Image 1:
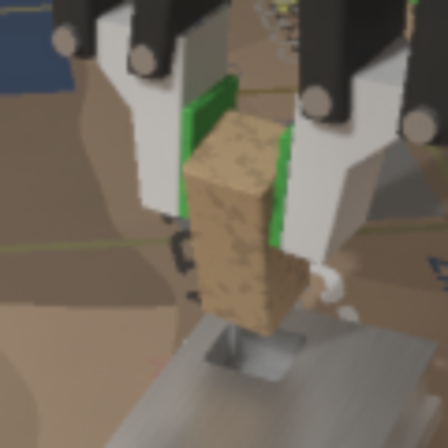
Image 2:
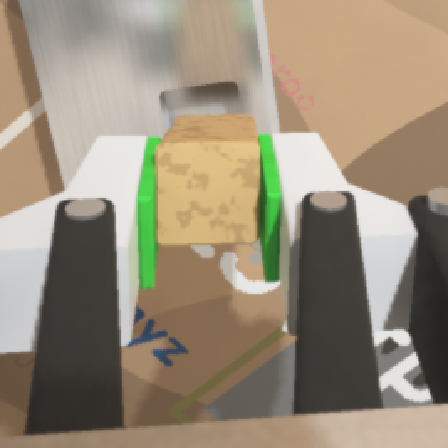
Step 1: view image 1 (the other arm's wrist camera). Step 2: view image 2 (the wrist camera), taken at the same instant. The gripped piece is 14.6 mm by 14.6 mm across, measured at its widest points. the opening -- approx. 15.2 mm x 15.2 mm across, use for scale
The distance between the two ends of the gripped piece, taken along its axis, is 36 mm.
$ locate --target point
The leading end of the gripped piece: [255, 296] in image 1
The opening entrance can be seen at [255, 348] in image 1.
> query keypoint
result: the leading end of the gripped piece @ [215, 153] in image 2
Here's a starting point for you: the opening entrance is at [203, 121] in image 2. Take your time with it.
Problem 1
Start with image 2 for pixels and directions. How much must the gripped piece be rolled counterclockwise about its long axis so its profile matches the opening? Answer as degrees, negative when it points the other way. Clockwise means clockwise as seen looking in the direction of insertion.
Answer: 8.4
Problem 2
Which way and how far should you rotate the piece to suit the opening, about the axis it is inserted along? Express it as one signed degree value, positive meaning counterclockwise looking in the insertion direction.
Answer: +8.4°
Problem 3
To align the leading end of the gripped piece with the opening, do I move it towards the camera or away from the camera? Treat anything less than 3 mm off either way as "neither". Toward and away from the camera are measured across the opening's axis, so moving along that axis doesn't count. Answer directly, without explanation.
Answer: neither
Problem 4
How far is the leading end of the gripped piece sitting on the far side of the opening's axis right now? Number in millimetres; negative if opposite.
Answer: 2.3
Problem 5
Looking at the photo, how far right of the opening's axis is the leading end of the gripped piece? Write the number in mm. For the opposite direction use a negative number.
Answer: 2.2
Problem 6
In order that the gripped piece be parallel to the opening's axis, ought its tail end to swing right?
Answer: yes
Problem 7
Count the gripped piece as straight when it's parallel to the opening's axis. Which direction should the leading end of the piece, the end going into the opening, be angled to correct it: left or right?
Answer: left
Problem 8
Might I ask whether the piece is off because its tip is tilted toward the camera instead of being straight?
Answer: No
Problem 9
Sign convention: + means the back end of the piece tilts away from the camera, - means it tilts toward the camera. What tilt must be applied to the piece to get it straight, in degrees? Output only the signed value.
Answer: +17.5
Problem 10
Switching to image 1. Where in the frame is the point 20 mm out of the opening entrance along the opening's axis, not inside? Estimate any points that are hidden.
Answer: [264, 257]
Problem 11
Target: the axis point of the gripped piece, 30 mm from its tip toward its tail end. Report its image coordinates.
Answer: [246, 179]
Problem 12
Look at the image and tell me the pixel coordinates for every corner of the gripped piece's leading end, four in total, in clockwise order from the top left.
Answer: [241, 255], [312, 280], [270, 339], [199, 311]
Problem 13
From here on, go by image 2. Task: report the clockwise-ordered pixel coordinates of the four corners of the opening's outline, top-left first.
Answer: [158, 91], [237, 79], [247, 149], [171, 161]
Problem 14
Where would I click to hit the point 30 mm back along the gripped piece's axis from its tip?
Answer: [209, 185]
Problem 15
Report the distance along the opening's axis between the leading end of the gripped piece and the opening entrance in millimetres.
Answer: 9.7 mm
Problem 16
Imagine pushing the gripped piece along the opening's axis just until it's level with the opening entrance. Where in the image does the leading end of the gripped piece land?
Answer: [214, 131]
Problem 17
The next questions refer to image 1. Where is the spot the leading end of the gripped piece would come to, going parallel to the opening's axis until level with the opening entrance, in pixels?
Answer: [251, 338]
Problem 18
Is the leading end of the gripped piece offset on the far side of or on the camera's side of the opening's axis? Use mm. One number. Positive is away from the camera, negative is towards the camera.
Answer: 3.0
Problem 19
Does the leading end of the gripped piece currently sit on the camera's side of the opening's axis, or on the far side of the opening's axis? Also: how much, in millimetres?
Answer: far side, 3.0 mm
